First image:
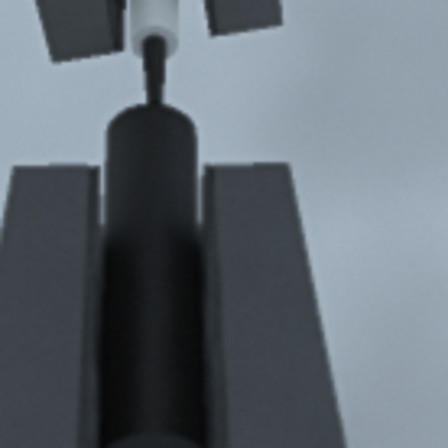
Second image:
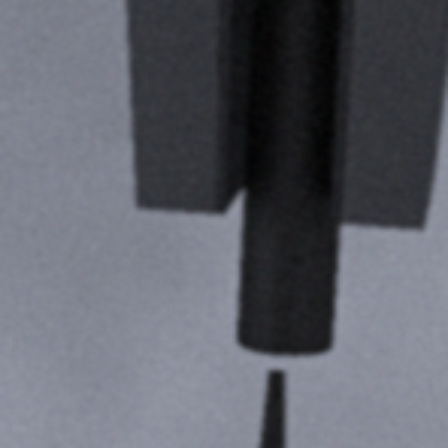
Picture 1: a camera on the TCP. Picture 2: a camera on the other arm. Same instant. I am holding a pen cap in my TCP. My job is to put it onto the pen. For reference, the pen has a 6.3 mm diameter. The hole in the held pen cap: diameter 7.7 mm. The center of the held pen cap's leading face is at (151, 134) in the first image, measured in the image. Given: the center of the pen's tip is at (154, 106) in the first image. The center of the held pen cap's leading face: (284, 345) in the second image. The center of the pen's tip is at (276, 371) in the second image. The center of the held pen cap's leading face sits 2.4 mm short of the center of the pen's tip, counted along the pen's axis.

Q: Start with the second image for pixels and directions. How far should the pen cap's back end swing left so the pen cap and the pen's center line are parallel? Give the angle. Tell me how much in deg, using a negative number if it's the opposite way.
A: 0
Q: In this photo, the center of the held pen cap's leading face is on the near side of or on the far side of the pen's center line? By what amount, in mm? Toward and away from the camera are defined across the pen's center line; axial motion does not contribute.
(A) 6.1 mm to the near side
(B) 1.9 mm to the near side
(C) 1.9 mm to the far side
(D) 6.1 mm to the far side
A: C
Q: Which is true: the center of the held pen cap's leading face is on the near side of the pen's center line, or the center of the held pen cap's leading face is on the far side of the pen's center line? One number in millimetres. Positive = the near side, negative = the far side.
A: -1.9
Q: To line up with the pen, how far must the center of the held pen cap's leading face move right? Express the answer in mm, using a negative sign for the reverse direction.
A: -0.7
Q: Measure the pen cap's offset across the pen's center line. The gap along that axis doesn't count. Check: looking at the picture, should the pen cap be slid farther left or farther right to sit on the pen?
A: Farther left
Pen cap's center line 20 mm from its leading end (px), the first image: (152, 269)
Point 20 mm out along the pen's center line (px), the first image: (155, 239)
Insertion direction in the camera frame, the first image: [-0.02, -0.63, 0.78]
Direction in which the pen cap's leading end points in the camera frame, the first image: [-0.02, -0.63, 0.78]
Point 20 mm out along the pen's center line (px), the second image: (287, 184)
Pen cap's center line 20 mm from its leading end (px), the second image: (295, 159)
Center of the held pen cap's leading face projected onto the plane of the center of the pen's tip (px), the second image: (283, 367)
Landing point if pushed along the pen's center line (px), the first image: (151, 119)
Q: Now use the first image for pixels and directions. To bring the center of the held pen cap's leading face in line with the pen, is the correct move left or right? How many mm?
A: 0.4 mm right
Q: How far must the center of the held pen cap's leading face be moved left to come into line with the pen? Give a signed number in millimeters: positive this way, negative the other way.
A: -0.4
